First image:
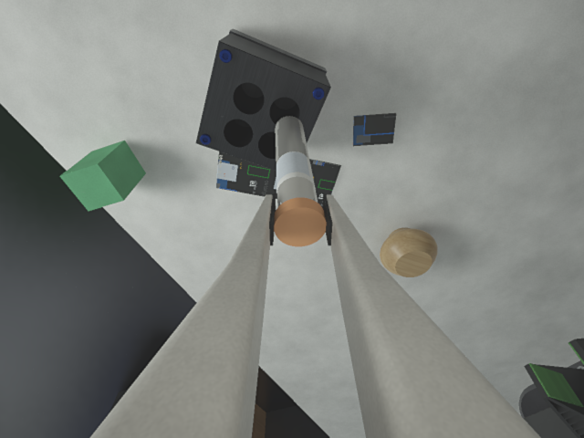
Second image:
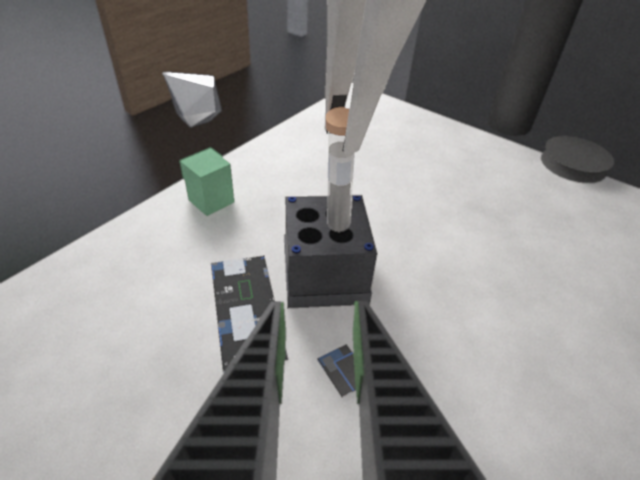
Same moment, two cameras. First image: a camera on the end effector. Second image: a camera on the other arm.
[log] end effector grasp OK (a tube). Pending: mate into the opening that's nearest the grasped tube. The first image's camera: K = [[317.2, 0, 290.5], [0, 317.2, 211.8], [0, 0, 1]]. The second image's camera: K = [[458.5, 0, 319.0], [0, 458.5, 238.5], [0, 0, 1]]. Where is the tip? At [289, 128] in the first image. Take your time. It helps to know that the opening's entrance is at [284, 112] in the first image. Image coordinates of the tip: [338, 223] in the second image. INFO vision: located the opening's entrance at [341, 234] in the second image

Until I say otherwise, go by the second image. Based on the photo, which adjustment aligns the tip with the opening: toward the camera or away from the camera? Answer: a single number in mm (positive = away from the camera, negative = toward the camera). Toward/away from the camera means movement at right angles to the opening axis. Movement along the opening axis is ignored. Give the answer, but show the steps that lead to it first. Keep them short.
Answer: The second image: tip at [338, 223], opening at [341, 234]
The first image: tip at [289, 128], opening at [284, 112]
Let g be the gap along the axis, d the offset away from the second image's camera, and s the offset to the right in the second image
s ≈ -2.5 mm
In the second image it looks 7.2 mm out along the axis: 0.74 g + 0.68 d = 7.2
In the first image it looks 3.0 mm across the axis (right is positive): -0.88 d + 0.48 s = 3.0
Solving: g = 14.1 mm, d = -4.8 mm
Answer: 4.8
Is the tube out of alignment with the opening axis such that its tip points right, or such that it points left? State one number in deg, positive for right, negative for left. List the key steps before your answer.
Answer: Tip at [338, 223]
50 mm back along its center line: [340, 165]
If it were straight, that would be at [344, 161]
The difference has a component of 3.4 px left
At about 1.67 px/mm, that's 3.4 / 1.67 = 2.0 mm
Its back end leans asin(2.0 / 50) = 2° that way, so its tip points right
Answer: 2
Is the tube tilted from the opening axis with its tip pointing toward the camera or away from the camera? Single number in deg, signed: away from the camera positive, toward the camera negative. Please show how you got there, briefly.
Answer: If it were straight, the tube would be seen about 49° from end-on
It's seen about 44° from end-on
Its back end leans 49 - 44 = 5° toward the camera, so its tip points away from the camera
Answer: 5
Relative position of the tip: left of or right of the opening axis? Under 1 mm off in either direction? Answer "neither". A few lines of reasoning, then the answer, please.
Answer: Tip at [338, 223], opening at [341, 234]
Gap along the axis ≈ 14.3 mm
Pushed straight in, it lands at [337, 238]
Its miss has a component of 3.6 px left
Scale that way ≈ 1.42 px/mm
Offset = 3.6 / 1.42 = 2.5 mm
Answer: left
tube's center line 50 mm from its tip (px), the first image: [294, 177]
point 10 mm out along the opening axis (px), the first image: [284, 118]
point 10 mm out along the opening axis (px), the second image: [342, 224]
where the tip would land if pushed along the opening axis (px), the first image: [289, 120]
